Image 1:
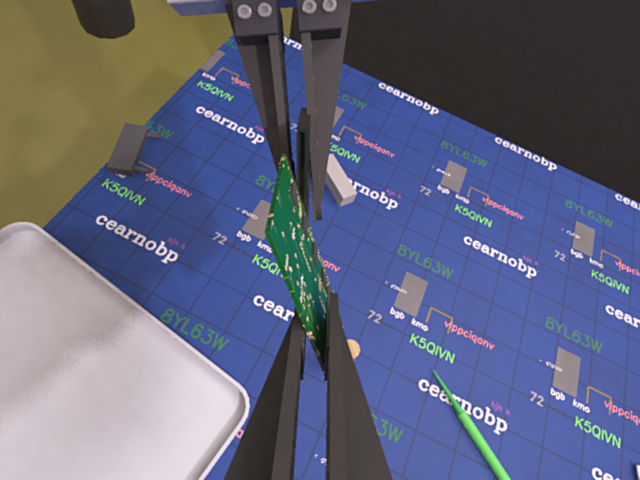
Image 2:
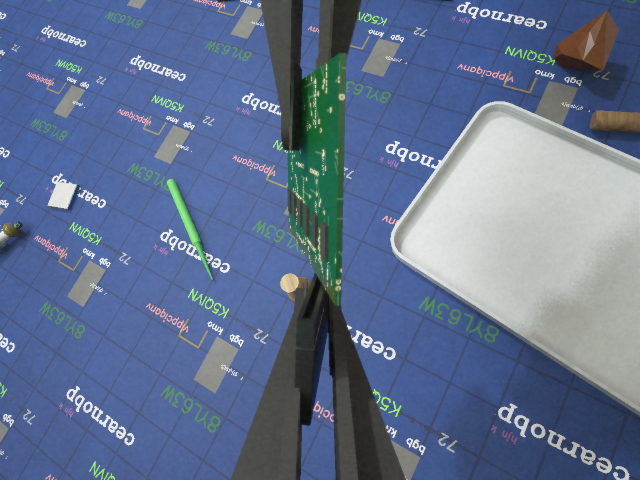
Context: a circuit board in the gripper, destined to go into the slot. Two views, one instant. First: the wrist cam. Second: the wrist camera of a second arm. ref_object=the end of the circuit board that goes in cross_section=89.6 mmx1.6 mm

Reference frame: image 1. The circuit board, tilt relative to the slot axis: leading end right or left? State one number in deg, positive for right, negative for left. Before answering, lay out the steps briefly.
Leading end at [315, 245]
50 mm back along its center line: [315, 320]
If it were straight, that would be at [310, 326]
The difference has a component of 4.1 px right
At about 2.86 px/mm, that's 4.1 / 2.86 = 1.4 mm
Its tail end leans asin(1.4 / 50) = 2° that way, so its leading end points left
Answer: -2
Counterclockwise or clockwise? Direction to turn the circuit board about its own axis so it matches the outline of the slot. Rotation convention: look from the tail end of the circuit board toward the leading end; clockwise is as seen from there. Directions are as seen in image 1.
Clockwise
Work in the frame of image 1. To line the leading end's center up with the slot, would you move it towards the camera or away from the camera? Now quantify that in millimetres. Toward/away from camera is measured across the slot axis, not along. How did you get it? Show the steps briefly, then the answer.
Image 1: leading end at [315, 245], slot at [301, 230]
Image 2: leading end at [307, 256], slot at [323, 268]
Let g be the gap along the axis, d the offset away from image 1's camera, and s the offset to the right in image 1
s ≈ 6.9 mm
In image 1 it looks 6.2 mm out along the axis: 0.54 g + 0.84 d - 0.03 s = 6.2
In image 2 it looks 4.2 mm out along the axis: 0.96 g + 0.28 d + 0.04 s = 4.2
Solving: g = 2.3 mm, d = 6.2 mm
Answer: 6.2 mm towards
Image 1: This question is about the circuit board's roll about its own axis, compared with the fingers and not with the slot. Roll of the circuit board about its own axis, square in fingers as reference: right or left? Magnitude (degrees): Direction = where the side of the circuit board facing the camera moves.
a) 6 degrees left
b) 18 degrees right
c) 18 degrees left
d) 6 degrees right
c
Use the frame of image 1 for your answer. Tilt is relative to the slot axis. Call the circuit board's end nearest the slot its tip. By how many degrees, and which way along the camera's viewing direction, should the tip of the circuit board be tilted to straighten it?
3° toward the camera
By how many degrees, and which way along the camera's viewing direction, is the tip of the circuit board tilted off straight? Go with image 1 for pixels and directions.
3° away from the camera
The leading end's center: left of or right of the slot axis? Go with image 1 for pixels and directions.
Right
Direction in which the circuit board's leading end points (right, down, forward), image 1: [-0.01, -0.51, 0.86]
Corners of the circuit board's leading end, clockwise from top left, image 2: [289, 229], [292, 229], [338, 302], [333, 303]
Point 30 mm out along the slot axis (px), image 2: [326, 185]
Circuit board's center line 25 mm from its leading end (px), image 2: [307, 190]
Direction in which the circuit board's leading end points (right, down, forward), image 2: [-0.01, 0.96, 0.27]
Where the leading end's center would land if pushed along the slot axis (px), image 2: [307, 262]
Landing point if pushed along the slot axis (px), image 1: [315, 242]
